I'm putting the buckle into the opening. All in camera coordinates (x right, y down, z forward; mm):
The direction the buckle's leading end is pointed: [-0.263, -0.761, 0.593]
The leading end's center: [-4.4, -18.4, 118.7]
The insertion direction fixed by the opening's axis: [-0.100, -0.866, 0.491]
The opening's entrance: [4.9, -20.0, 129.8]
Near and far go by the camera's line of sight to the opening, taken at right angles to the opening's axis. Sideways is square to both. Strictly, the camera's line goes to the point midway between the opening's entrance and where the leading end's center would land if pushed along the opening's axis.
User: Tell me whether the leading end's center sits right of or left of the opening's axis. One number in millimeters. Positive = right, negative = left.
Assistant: -9
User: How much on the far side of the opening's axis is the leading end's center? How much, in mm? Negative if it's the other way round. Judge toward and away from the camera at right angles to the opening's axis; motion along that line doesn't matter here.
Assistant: -10
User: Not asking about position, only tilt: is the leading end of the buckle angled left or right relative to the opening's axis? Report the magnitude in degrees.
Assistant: Left, 10 degrees
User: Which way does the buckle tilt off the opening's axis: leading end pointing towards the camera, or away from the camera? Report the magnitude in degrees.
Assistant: Away, 7 degrees
